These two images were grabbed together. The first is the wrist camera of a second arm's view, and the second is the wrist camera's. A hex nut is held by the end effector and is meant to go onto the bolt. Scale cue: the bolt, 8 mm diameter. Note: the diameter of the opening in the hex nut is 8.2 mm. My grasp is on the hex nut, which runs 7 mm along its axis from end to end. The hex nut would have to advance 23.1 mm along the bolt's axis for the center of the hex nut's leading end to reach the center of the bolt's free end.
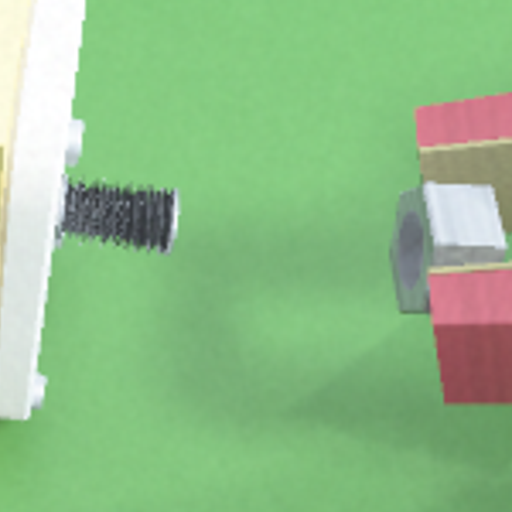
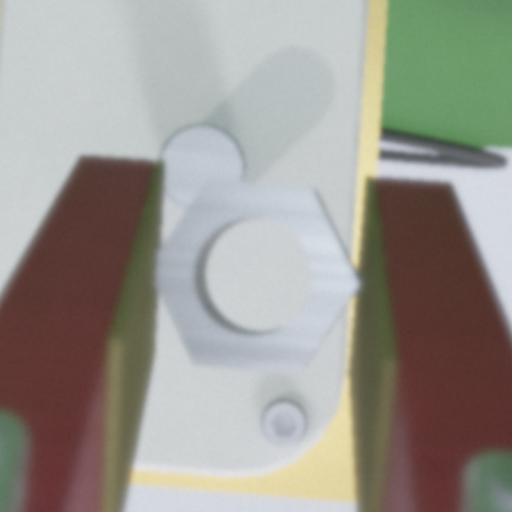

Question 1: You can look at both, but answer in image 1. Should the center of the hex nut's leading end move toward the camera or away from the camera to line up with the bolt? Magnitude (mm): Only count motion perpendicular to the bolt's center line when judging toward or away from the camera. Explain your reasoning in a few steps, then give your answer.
Leading end at [410, 249], bolt at [174, 222]
Gap along the axis ≈ 23.1 mm
Pushed straight on, it lands at [184, 219]
Its miss has a component of 9.4 px toward the camera
Scale that way ≈ 0.9 px/mm
Offset = 9.4 / 0.9 = 10.4 mm
Final answer: Away, 10.4 mm

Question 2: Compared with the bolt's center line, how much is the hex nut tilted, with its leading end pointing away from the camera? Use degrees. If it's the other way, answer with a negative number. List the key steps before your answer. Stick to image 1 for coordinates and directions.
Leading end at [410, 249]
10 mm back along its center line: [509, 254]
If it were straight, that would be at [509, 262]
The difference has a component of 1.6 px away from the camera
At about 3.55 px/mm, that's 1.6 / 3.55 = 0.5 mm
Its rear end leans asin(0.5 / 10) = 3° that way, so its leading end points toward the camera
Final answer: -3

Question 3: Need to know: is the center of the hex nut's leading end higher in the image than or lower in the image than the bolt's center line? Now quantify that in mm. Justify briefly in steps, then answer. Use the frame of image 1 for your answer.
Leading end at [410, 249], bolt at [174, 222]
Gap along the axis ≈ 23.1 mm
Pushed straight on, it lands at [184, 219]
Its miss has a component of 4.1 px up in the image
Scale that way ≈ 9.28 px/mm
Offset = 4.1 / 9.28 = 0.4 mm
Final answer: Higher, 0.4 mm

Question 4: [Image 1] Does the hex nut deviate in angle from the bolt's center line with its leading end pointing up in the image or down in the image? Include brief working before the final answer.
Leading end at [410, 249]
10 mm back along its center line: [509, 254]
If it were straight, that would be at [509, 262]
The difference has a component of 8.2 px up in the image
At about 9.82 px/mm, that's 8.2 / 9.82 = 0.8 mm
Its rear end leans asin(0.8 / 10) = 5° that way, so its leading end points down in the image
Final answer: Down

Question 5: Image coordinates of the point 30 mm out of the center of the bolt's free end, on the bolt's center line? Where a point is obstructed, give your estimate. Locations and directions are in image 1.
[446, 258]

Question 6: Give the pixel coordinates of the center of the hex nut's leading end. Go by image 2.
[261, 274]

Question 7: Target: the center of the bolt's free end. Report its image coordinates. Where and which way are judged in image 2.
[201, 167]

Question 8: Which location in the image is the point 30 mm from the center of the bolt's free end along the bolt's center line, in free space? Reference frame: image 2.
[186, 145]

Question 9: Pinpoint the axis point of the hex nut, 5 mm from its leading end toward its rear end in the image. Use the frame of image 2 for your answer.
[254, 275]

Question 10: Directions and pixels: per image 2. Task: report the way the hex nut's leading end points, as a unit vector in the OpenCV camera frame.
[0.14, 0.11, 0.98]

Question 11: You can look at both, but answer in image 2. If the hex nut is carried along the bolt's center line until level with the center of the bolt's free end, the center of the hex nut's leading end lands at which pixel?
[261, 271]

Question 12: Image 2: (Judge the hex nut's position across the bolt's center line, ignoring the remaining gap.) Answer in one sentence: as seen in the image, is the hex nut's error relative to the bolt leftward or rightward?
Its error is rightward.

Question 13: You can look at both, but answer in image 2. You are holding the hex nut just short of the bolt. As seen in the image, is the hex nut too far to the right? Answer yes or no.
Yes
